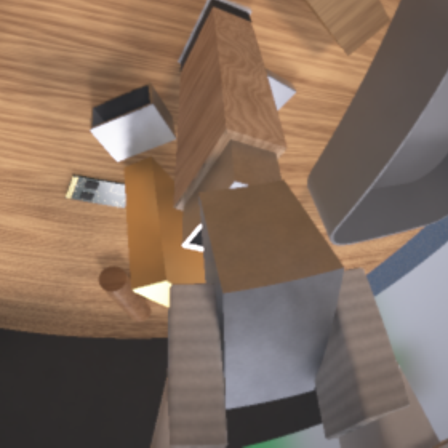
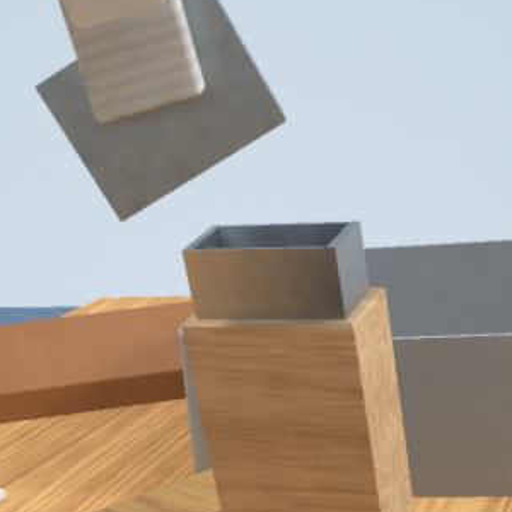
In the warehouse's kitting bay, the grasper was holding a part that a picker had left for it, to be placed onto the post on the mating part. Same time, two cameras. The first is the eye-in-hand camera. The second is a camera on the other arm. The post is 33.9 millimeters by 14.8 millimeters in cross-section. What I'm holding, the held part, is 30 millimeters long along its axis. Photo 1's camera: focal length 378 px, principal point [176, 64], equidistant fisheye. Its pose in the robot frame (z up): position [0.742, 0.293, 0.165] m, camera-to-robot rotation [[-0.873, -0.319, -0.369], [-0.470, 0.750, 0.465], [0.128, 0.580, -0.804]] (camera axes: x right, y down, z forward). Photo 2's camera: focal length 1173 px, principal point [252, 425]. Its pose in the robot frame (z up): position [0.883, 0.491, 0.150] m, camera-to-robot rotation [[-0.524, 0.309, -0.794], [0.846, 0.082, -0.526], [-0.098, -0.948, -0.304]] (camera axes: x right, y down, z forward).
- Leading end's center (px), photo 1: [243, 254]
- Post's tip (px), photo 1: [229, 223]
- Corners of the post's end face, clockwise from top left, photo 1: [234, 181], [285, 194], [225, 255], [181, 246]
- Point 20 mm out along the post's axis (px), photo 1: [233, 287]
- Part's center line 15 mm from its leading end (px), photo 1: [258, 298]
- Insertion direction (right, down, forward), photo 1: [0.04, -0.53, 0.85]
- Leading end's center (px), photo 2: [204, 166]
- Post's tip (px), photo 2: [270, 236]
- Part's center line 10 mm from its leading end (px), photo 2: [178, 122]
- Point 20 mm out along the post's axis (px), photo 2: [253, 139]
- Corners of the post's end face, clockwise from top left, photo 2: [181, 250], [212, 225], [360, 221], [334, 247]
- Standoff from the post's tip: 16 mm
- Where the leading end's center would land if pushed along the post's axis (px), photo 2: [219, 242]
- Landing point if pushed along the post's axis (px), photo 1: [238, 201]
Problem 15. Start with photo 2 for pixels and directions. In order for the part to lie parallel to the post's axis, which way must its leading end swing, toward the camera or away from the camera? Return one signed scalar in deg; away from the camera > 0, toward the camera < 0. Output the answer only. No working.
8
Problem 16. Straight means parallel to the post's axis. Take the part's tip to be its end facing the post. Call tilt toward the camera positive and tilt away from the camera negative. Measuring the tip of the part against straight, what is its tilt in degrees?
+8°
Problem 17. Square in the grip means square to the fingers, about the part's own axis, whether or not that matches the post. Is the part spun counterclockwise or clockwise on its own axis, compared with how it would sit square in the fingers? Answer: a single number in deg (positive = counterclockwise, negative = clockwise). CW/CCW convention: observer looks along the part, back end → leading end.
5
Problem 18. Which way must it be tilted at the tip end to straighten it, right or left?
left
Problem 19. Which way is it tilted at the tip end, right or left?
right
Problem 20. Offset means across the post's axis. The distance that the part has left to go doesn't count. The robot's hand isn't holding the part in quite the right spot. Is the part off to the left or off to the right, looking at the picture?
It's off to the left.
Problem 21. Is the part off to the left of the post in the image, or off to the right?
It's off to the left.
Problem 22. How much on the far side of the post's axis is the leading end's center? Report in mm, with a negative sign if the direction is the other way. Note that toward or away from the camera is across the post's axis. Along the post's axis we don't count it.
2
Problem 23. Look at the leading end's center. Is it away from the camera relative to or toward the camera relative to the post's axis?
Away
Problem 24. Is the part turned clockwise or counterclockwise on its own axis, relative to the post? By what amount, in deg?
27° counterclockwise
